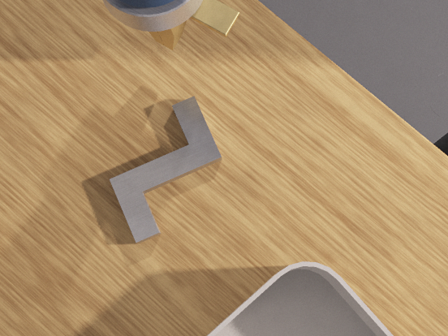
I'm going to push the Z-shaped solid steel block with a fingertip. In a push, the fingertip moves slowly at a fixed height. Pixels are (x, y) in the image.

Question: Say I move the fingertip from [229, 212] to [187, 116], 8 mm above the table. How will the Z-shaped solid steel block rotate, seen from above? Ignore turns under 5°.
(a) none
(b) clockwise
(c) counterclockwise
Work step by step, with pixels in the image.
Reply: In the image, it goes mostly up.
The center of mass is at [166, 169].
The push's line passes right of the center of mass.
Pushing up, right of the center of mass, turns it counterclockwise.
Answer: c
